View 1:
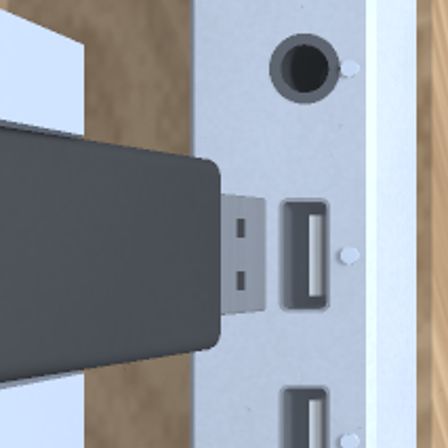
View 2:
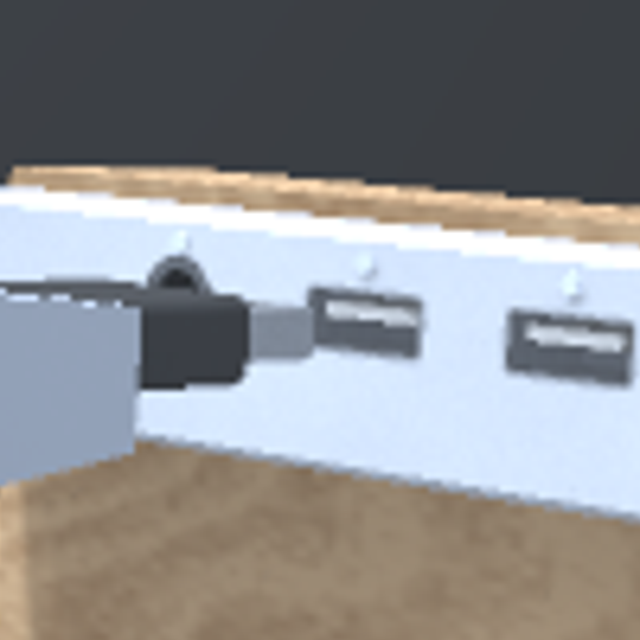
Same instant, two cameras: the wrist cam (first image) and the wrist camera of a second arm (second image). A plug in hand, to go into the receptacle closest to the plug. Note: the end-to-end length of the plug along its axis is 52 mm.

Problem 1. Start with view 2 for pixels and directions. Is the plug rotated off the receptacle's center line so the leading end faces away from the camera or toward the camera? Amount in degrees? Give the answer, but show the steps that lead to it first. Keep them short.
If it were straight, the plug would be seen about 39° from end-on
It's seen about 39° from end-on
Its back end leans 39 - 39 = 0°
Answer: 0°
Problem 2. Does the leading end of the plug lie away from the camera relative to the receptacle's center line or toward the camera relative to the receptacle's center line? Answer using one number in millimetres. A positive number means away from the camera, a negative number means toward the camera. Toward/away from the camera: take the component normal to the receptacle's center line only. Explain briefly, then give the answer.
View 2: leading end at (260, 326), receptacle at (363, 322)
View 1: leading end at (246, 254), receptacle at (304, 255)
Let g be the gap along the axis, d the offset away from view 2's camera, and s the offset downward in view 2
s ≈ 0.0 mm
In view 2 it looks 8.8 mm out along the axis: 0.61 g + 0.79 d = 8.8
In view 1 it looks -0.1 mm across the axis (down is positive): -0.99 d + 0.13 s = -0.1
Solving: g = 14.3 mm, d = 0.1 mm
Answer: 0.1
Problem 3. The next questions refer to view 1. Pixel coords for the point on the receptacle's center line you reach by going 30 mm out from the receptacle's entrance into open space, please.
(163, 255)
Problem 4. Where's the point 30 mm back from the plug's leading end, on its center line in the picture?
(63, 254)
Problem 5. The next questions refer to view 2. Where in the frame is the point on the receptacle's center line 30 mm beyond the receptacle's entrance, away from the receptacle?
(140, 332)
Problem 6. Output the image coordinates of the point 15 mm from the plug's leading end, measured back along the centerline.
(144, 332)
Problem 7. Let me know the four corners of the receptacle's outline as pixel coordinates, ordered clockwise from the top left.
(309, 287), (421, 300), (418, 358), (306, 344)
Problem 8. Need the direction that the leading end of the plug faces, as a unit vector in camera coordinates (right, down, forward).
[0.64, -0.04, 0.77]
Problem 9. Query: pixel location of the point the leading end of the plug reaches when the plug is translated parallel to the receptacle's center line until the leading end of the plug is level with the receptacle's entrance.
(362, 322)
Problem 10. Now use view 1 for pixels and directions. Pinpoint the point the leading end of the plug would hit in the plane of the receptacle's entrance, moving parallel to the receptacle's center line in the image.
(305, 254)
